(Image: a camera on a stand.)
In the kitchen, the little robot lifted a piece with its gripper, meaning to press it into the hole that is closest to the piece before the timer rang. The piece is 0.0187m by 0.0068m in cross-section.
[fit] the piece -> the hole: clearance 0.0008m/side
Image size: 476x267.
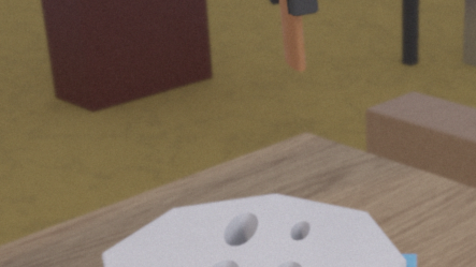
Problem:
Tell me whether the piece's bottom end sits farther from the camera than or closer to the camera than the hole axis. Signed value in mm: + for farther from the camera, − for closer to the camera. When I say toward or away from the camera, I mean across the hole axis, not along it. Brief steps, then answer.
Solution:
Tip at (295,62), hole at (300,230)
Gap along the axis ≈ 78.7 mm
Pushed straight in, it lands at (301,228)
Its miss has a component of 1.2 px farther from the camera
Scale that way ≈ 0.97 px/mm
Offset = 1.2 / 0.97 = 1.2 mm
Final answer: 1.2

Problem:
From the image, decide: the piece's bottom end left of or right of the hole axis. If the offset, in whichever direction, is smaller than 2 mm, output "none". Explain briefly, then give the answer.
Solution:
Tip at (295,62), hole at (300,230)
Gap along the axis ≈ 78.7 mm
Pushed straight in, it lands at (301,228)
Its miss has a component of 1.5 px right
Scale that way ≈ 2.2 px/mm
Offset = 1.5 / 2.2 = 0.7 mm
Final answer: none

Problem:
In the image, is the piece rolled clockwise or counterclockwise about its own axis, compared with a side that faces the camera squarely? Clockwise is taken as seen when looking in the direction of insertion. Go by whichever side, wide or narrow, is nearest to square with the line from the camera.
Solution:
Counterclockwise

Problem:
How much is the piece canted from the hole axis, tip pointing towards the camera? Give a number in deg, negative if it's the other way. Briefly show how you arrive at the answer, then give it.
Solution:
If it were straight, the piece would be seen about 74° from end-on
It's seen about 64° from end-on
Its upper end leans 74 - 64 = 10° closer to the camera, so its tip points farther from the camera
Final answer: -10

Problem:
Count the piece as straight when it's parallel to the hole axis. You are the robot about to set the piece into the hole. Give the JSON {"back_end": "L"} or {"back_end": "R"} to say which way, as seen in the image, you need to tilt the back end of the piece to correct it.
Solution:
{"back_end": "R"}

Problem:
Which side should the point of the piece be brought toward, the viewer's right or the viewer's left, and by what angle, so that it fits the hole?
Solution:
The viewer's left, 3°

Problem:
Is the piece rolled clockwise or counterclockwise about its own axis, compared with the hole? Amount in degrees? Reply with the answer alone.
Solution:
26 degrees counterclockwise

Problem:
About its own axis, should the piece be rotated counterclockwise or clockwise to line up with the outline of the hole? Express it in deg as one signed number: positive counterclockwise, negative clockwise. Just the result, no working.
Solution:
-26
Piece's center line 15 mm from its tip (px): (292,29)
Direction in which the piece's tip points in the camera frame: [0.02, 0.82, 0.57]
